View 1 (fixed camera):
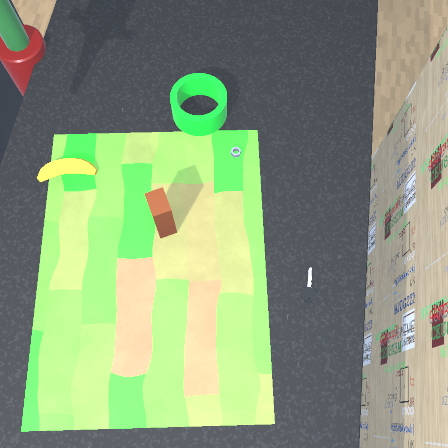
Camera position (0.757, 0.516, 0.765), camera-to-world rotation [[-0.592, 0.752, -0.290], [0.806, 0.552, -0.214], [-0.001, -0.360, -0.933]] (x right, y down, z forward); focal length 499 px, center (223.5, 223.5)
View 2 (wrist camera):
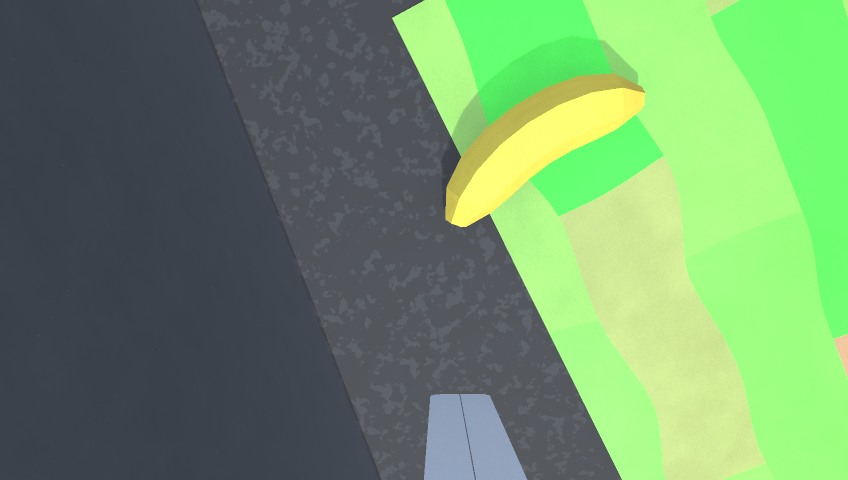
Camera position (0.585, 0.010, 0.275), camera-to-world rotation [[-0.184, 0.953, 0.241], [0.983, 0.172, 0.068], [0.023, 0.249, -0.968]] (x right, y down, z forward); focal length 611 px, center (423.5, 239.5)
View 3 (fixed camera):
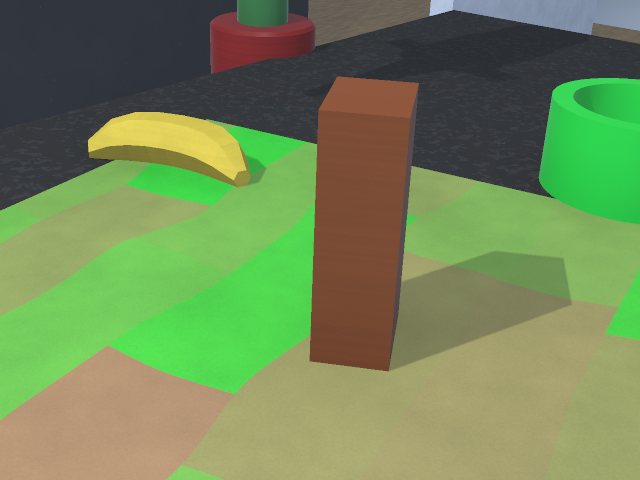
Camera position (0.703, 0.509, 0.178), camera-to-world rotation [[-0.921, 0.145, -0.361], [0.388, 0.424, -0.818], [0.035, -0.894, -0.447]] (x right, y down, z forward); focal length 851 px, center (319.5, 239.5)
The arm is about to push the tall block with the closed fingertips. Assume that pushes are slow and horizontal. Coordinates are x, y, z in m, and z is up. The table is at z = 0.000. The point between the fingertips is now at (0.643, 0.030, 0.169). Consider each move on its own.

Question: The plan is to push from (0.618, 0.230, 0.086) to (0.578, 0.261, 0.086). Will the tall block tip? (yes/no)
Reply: yes

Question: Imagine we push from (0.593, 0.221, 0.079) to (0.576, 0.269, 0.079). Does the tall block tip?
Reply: Yes.
